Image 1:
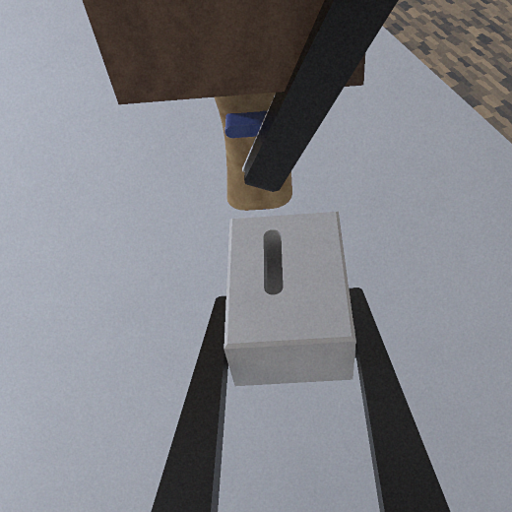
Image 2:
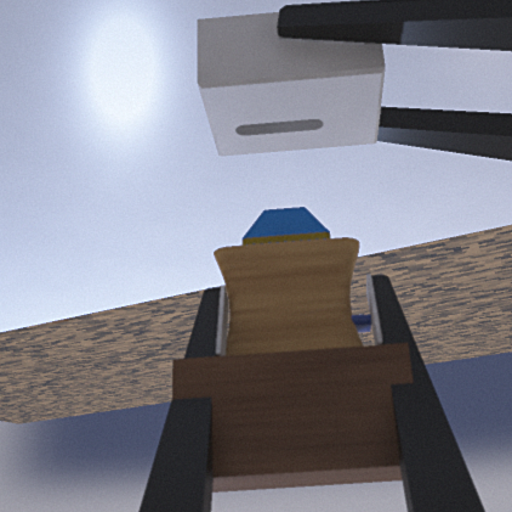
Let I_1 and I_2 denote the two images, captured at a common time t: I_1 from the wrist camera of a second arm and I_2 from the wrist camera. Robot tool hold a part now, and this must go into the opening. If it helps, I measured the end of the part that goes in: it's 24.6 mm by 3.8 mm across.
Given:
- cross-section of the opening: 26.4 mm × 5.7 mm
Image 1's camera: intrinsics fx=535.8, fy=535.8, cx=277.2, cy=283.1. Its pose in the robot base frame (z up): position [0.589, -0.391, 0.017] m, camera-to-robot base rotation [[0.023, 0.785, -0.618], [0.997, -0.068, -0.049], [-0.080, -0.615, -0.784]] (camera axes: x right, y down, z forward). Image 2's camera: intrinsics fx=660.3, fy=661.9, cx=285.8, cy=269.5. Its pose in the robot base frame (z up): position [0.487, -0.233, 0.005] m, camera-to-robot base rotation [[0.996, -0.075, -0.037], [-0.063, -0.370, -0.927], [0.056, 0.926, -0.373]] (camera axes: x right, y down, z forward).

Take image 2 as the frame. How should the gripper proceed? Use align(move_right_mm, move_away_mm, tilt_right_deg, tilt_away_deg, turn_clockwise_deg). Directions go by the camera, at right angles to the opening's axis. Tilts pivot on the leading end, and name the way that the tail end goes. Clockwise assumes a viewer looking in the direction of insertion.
align(0.0, 0.0, 0, 0, 0)
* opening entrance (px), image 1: (272, 260)
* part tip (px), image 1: (264, 193)
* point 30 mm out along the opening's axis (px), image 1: (263, 187)
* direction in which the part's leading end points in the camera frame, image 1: [0.07, 0.62, 0.78]
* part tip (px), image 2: (284, 209)
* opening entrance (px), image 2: (279, 127)
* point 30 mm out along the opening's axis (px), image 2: (284, 217)
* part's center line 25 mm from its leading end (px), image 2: (289, 292)
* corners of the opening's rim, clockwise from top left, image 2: (234, 125), (322, 118), (322, 129), (237, 136)
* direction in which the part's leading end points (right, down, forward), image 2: [-0.06, -0.92, 0.38]
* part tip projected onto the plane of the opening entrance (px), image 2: (279, 127)
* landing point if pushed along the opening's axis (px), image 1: (272, 260)
